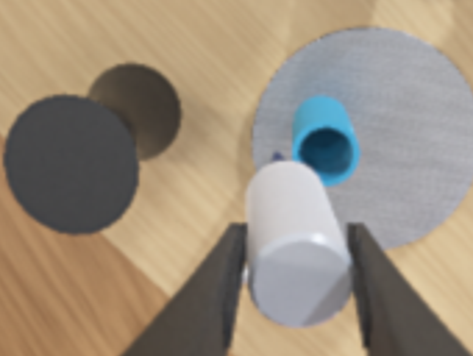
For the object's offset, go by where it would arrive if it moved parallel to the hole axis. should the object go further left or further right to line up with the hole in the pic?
further right
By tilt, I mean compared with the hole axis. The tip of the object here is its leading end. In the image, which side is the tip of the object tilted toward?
Left
